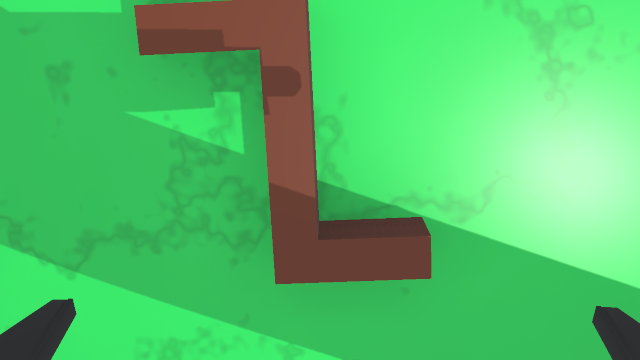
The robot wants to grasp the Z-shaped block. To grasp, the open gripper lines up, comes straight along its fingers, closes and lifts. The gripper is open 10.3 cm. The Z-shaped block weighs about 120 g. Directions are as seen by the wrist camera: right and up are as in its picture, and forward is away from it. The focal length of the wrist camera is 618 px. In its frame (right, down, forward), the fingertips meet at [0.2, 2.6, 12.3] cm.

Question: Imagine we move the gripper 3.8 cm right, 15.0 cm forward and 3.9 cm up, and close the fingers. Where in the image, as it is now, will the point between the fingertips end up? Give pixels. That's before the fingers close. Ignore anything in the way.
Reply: [412, 150]

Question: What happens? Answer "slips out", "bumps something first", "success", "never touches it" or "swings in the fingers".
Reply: bumps something first
